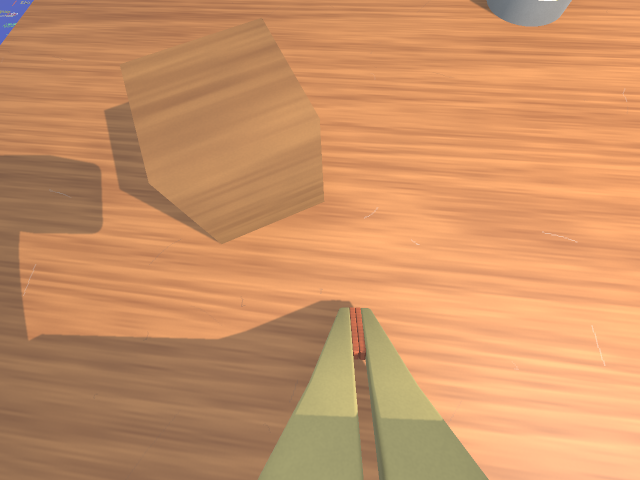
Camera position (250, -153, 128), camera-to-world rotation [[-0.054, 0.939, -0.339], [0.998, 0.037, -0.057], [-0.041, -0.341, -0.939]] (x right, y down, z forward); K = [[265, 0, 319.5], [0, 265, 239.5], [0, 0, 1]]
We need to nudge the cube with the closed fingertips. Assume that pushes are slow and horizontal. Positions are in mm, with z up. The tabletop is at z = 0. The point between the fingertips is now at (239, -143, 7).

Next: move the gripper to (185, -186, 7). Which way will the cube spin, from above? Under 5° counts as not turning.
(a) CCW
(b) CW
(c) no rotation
c
